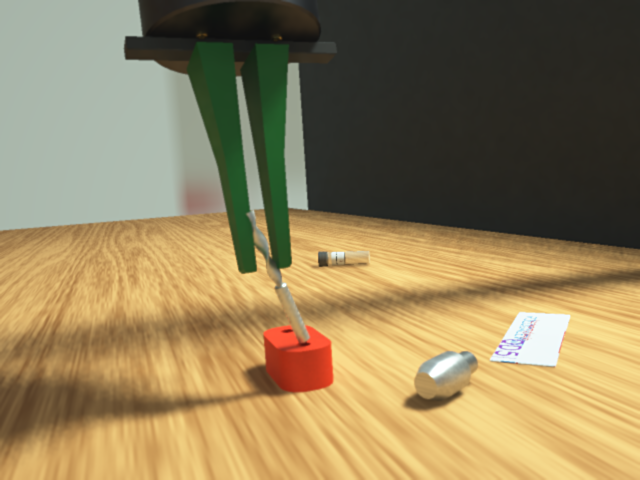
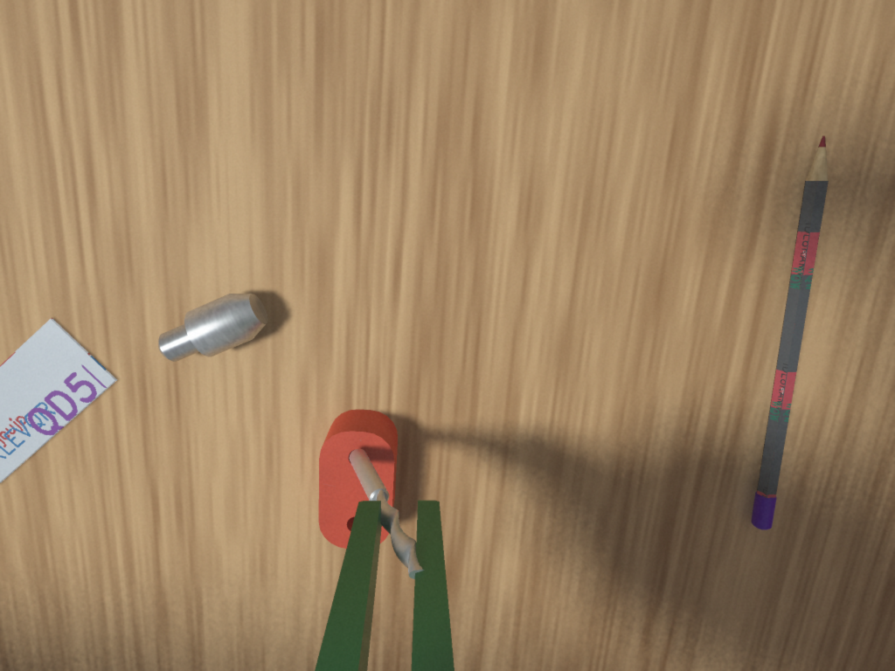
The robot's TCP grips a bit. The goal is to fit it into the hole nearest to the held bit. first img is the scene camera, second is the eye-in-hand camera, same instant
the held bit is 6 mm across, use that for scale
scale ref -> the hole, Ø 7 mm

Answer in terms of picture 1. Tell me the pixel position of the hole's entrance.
[303, 344]

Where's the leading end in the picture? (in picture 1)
[304, 340]

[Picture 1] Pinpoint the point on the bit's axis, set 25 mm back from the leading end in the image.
[283, 294]

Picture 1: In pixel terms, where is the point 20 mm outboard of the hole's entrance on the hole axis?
[300, 302]

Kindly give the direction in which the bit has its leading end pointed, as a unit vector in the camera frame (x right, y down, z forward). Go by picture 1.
[0.37, 0.89, 0.26]

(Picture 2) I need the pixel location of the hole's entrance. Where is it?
[358, 458]

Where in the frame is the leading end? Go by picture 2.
[357, 456]

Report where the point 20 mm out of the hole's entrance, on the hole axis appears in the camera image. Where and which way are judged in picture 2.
[349, 488]

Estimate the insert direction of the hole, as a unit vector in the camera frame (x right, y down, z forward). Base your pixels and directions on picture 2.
[-0.02, -0.26, 0.96]

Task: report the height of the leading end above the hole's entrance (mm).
2.4

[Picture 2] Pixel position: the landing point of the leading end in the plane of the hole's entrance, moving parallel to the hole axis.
[358, 452]

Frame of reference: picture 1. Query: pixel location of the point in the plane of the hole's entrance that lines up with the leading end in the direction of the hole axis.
[304, 345]

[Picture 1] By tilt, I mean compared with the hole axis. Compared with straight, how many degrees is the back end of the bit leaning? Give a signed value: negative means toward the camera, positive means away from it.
-8.5°

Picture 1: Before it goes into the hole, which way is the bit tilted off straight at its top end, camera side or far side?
Camera side

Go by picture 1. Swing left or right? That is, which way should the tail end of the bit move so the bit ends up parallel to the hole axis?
right

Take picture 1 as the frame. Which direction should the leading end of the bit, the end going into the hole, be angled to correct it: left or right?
left

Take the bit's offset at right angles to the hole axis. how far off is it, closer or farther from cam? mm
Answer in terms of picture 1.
closer, 2.0 mm

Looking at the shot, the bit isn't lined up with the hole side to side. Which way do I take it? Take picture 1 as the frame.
Left

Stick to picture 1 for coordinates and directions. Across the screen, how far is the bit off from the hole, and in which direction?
0.6 mm to the right

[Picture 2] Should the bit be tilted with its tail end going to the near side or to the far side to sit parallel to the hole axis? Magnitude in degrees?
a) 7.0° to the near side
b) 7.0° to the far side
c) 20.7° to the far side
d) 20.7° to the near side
b

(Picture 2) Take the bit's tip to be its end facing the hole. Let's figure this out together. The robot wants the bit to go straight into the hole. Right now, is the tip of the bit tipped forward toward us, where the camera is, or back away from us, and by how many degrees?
Back away from us, 7.0 degrees.

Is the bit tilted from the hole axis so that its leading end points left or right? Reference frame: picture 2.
left
